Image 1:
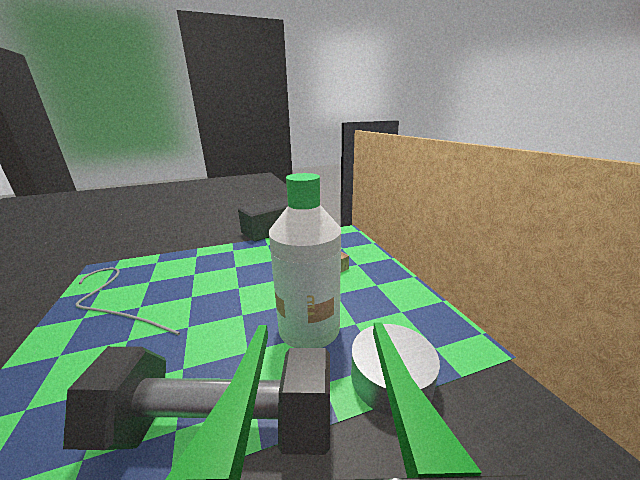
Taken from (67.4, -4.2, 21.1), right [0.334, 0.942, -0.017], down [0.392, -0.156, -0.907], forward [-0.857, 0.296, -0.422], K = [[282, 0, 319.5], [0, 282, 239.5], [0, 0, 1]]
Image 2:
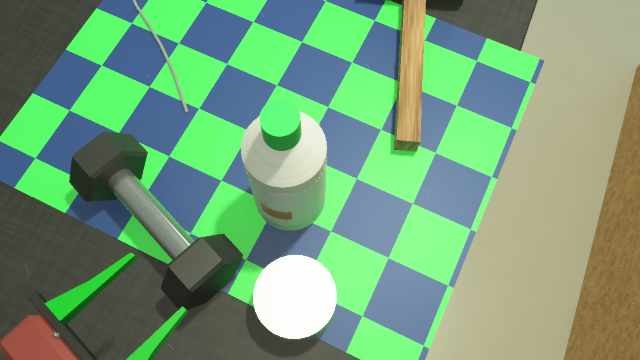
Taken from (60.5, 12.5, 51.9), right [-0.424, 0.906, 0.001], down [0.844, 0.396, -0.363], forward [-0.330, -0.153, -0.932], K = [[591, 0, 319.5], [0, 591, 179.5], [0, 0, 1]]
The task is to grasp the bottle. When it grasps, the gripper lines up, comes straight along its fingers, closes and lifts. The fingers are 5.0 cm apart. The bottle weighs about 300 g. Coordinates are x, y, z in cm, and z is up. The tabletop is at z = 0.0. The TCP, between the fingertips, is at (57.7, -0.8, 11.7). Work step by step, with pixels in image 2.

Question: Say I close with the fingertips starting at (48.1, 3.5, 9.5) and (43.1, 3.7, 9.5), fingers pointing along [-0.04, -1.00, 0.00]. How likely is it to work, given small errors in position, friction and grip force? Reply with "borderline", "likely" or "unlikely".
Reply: Open fingertips: (280, 198) and (311, 145)
Their height above the table: 9.5 cm
Way in: a finger hits the bottle at (326, 153).
Answer: unlikely
